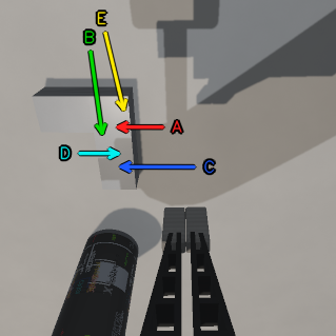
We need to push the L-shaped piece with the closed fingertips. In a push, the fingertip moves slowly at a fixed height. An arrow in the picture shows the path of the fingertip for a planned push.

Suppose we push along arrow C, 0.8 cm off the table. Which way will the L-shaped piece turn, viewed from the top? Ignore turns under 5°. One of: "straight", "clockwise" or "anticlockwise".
clockwise

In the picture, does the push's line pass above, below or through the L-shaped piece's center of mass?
Below it

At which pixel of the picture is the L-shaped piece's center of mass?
(101, 130)

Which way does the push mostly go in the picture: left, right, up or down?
left

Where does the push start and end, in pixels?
From (194, 167) to (121, 166)
